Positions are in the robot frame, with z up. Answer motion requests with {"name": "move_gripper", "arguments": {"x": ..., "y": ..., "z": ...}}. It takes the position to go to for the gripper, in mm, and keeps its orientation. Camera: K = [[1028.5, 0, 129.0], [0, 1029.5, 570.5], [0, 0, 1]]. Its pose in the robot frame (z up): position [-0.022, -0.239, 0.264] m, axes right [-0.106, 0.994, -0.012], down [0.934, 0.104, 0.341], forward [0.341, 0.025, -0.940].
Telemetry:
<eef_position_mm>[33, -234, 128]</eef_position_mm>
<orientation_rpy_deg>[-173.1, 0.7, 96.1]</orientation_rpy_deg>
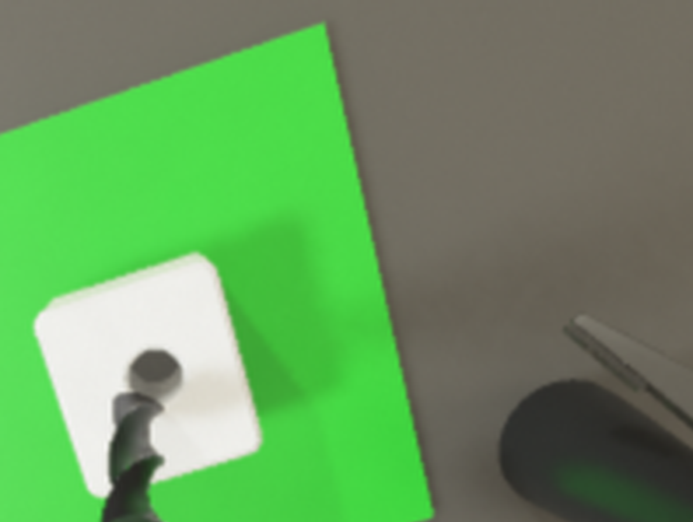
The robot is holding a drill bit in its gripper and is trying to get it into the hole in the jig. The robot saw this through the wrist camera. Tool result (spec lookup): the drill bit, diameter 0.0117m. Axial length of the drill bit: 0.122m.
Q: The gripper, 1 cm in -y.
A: {"name": "move_gripper", "arguments": {"x": 33, "y": -244, "z": 128}}
